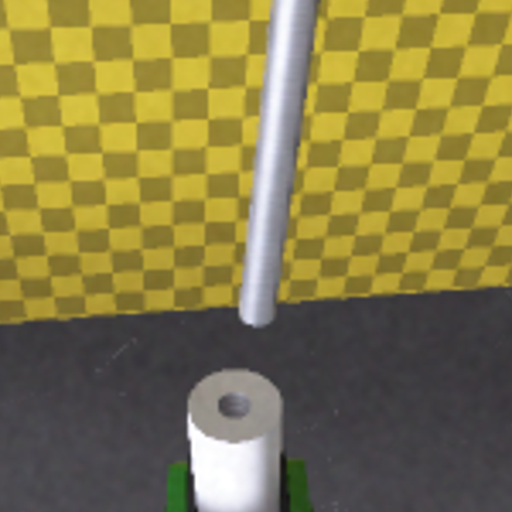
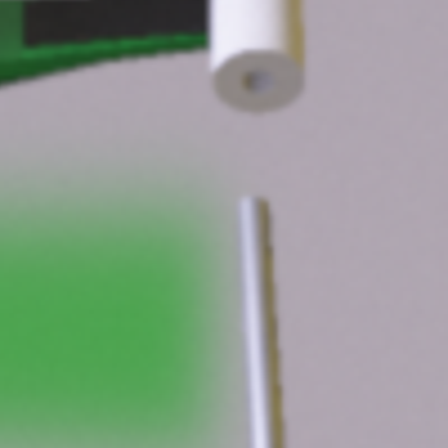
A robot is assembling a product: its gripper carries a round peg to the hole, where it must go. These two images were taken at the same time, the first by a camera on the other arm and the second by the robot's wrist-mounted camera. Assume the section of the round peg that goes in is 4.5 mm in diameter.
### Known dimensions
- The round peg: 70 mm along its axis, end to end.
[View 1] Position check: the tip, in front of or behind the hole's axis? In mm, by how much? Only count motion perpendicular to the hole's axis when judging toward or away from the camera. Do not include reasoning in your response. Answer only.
0.9 mm in front

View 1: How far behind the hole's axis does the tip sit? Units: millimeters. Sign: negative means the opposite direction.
-0.9

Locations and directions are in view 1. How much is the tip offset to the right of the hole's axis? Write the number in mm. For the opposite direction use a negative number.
3.2

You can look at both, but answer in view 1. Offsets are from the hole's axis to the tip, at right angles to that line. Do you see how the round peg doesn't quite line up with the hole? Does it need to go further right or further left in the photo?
It needs to go further left.

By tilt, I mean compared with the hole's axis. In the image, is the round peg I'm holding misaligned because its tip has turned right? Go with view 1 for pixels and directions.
No

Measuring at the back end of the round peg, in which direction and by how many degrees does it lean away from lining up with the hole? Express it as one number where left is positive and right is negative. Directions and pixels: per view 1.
-5.5°

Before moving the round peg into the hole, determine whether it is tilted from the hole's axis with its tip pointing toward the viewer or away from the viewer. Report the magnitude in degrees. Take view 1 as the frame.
2.6 deg toward

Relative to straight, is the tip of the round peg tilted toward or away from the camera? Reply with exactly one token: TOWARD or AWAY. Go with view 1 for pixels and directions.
TOWARD
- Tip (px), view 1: (257, 313)
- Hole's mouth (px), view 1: (234, 405)
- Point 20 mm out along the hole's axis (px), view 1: (230, 302)
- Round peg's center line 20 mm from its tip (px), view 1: (274, 175)
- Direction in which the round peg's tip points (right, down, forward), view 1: [-0.08, 0.68, 0.73]
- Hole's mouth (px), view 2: (258, 81)
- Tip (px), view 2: (252, 205)
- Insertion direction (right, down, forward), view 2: [-0.01, -0.89, 0.46]
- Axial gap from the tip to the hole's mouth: 19.0 mm
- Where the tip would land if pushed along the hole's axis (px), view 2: (251, 97)
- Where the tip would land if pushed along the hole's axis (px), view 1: (257, 410)
